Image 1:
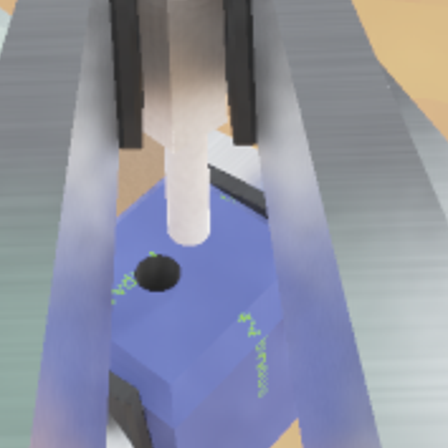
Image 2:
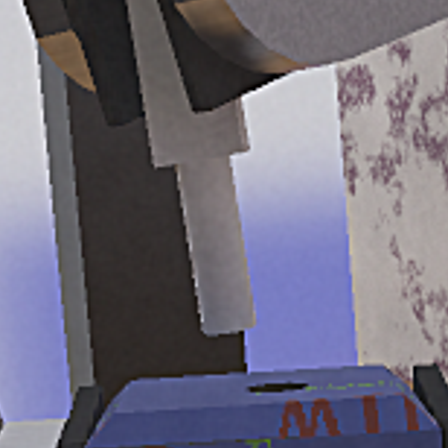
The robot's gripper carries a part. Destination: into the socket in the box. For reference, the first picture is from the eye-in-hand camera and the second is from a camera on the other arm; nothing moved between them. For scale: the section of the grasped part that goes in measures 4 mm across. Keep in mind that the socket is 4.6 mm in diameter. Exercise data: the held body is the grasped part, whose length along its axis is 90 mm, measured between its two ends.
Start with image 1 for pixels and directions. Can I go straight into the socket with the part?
No. Swing the part's rear end 3° left and 5° toward the camera, pivoting on its tip. Move the part 3.4 mm left and 0.9 mm toward the camera. Then guide it straight in.
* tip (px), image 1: (189, 231)
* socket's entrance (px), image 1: (157, 273)
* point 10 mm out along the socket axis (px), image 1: (149, 199)
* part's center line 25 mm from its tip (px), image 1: (180, 13)
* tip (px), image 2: (230, 329)
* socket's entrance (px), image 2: (276, 387)
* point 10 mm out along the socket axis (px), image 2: (268, 249)
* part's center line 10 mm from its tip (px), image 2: (208, 194)
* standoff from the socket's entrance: 4.3 mm
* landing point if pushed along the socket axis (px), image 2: (234, 387)
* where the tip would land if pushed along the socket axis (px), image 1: (192, 262)
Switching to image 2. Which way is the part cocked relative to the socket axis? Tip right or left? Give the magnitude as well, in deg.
right, 5°
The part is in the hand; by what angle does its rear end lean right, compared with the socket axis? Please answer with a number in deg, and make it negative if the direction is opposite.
-5
